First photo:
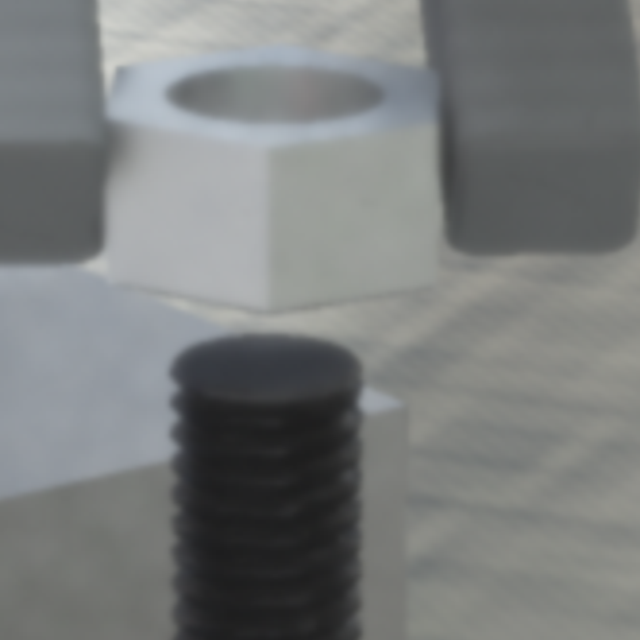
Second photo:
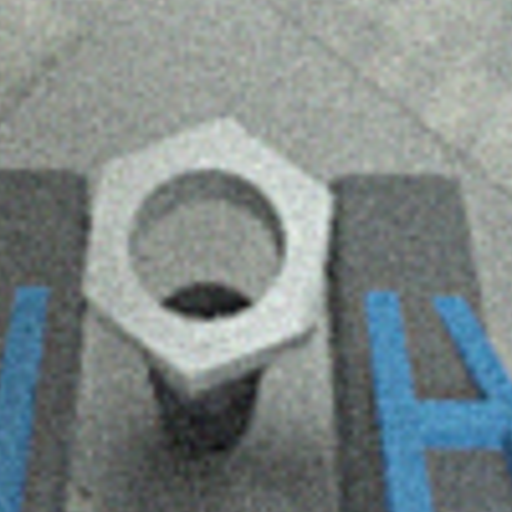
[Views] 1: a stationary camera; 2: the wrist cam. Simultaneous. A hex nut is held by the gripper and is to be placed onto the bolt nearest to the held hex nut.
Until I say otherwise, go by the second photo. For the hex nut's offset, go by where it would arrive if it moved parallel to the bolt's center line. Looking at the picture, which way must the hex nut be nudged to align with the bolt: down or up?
Down
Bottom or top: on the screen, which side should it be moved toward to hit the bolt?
bottom
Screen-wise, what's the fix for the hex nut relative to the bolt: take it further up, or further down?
Take it further down on the screen.
